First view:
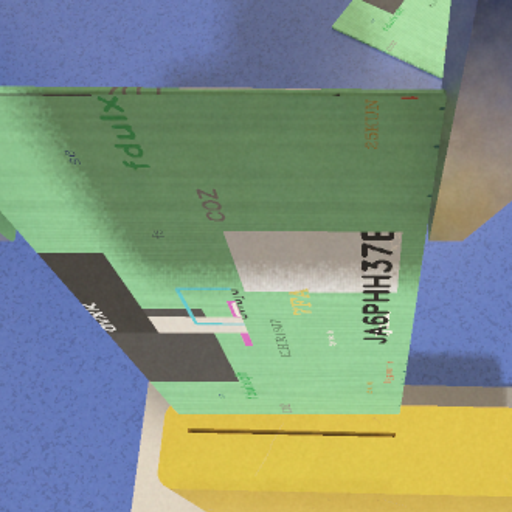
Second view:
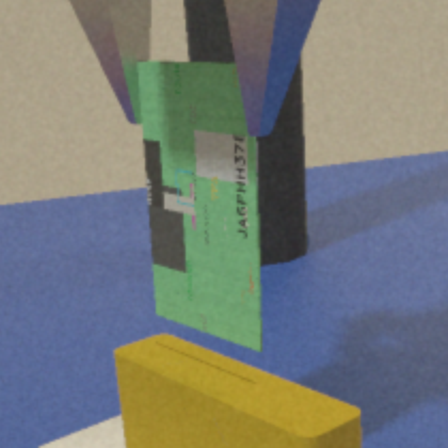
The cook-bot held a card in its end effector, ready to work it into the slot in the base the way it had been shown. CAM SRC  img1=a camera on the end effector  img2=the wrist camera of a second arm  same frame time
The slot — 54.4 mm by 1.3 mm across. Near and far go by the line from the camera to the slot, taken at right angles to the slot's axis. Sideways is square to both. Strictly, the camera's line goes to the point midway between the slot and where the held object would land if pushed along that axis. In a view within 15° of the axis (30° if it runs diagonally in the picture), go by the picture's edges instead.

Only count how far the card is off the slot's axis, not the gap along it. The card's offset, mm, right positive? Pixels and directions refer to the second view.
1.8 mm
